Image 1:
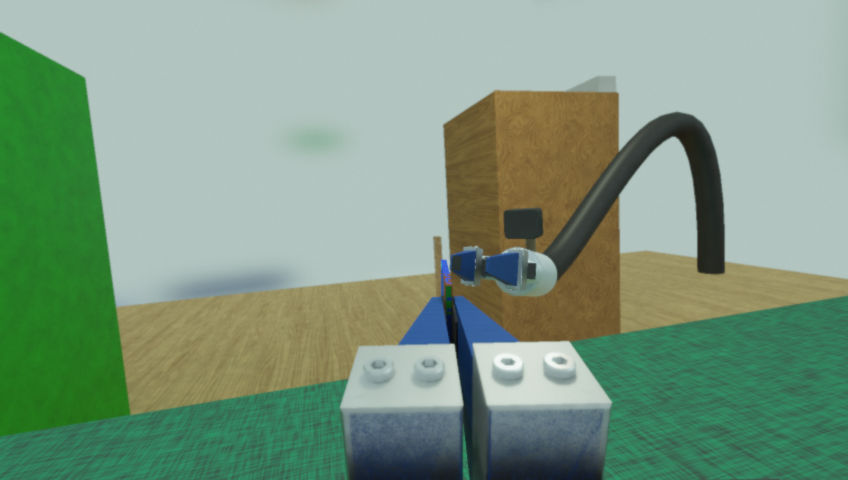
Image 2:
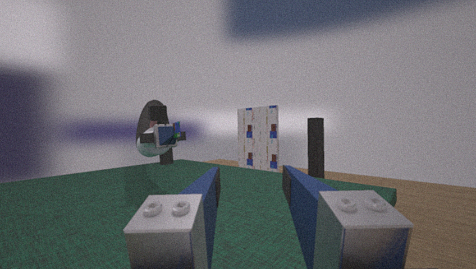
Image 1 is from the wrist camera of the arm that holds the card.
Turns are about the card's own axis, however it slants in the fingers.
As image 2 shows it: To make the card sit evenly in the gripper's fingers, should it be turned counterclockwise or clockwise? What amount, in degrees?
Clockwise, 1 degree
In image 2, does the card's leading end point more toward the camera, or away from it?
Toward
